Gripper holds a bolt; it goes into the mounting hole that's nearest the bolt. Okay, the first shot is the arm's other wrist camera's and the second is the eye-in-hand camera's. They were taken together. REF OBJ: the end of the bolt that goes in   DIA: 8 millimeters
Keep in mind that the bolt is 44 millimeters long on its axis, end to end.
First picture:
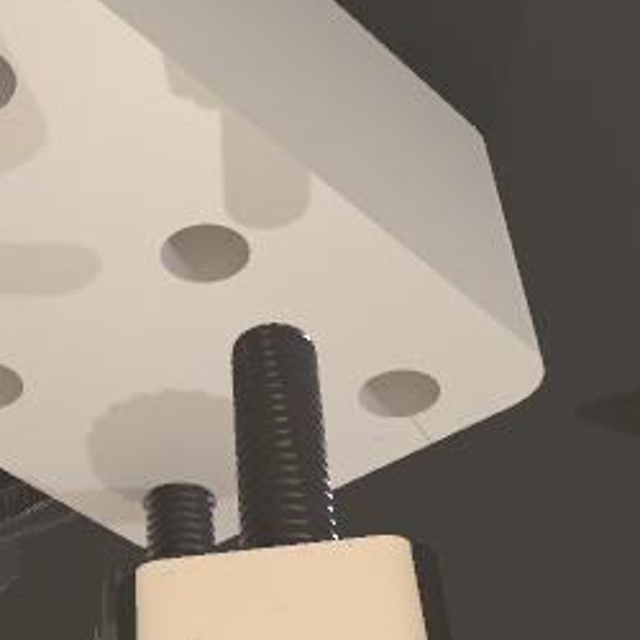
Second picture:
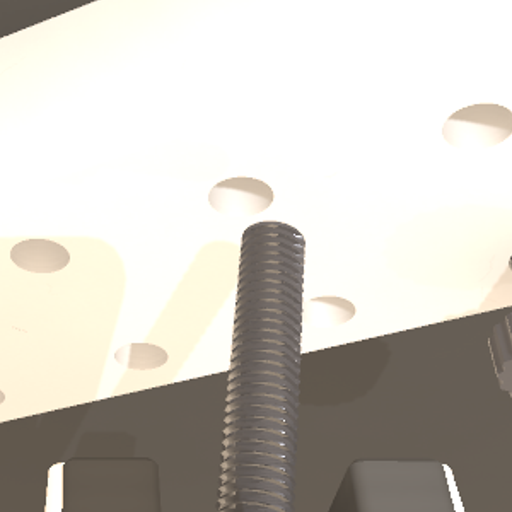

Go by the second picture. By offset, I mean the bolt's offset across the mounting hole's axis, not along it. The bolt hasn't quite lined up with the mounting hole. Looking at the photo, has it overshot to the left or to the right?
It has overshot to the right.
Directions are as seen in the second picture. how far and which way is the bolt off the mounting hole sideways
4 mm right
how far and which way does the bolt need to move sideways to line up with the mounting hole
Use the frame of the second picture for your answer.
4 mm left
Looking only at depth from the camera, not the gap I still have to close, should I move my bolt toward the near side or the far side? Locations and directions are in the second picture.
Toward the far side.
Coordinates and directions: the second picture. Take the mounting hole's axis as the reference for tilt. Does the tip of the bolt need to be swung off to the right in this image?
No.
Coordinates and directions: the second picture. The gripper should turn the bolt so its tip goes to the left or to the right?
So the tip goes to the left.
